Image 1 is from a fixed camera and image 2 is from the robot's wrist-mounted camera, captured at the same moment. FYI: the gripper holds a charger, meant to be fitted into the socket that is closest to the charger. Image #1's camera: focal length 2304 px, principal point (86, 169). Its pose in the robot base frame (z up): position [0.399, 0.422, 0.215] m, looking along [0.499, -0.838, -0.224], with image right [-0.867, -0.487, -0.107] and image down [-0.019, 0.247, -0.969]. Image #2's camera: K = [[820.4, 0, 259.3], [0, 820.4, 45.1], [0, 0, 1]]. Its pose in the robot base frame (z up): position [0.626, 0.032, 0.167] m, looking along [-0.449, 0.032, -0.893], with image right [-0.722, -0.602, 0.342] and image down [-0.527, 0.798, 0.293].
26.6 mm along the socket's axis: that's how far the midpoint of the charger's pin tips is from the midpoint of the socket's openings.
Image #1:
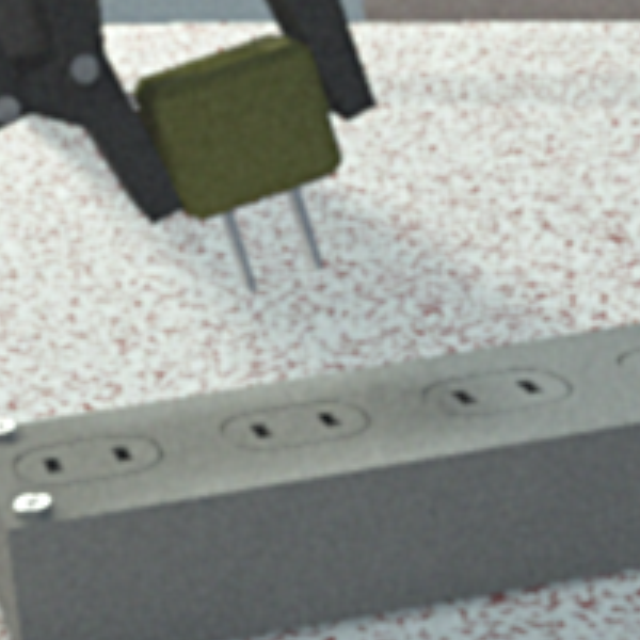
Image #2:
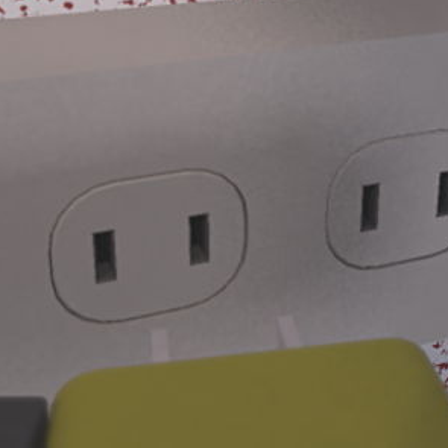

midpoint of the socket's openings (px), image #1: (295, 425)
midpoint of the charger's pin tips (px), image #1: (283, 278)
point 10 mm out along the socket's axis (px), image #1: (290, 372)
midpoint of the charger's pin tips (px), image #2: (222, 347)
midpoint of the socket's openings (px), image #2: (153, 248)
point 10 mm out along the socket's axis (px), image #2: (171, 290)
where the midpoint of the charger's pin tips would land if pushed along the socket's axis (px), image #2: (161, 221)
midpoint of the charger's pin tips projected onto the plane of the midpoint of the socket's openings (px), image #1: (296, 417)

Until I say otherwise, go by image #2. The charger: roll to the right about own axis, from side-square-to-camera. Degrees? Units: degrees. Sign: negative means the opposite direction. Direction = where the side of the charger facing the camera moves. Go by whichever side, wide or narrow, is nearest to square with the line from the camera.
8

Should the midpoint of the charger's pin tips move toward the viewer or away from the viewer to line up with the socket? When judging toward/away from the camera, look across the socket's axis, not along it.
away

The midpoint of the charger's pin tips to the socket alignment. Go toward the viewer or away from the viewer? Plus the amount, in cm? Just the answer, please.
away, 0.30 cm

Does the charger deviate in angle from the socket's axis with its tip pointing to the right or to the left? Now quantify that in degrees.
right, 9°

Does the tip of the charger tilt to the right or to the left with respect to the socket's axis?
right

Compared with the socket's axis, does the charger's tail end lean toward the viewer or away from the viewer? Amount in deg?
toward, 8°

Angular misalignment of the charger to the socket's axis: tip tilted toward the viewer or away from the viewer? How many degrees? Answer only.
away, 8°

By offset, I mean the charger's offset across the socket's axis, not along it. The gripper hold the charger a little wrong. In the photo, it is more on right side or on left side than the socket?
Right side

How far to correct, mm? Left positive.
2.4 mm
